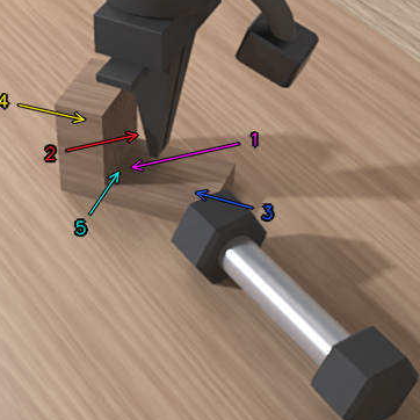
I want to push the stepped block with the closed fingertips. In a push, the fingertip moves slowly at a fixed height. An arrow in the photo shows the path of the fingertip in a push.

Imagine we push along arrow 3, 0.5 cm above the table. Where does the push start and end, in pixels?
From [252, 208] to [197, 192]

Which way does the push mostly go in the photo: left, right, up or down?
left

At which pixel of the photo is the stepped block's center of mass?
[120, 146]

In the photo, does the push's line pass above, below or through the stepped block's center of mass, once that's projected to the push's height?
Through it

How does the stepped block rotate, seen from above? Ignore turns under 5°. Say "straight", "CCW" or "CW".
straight
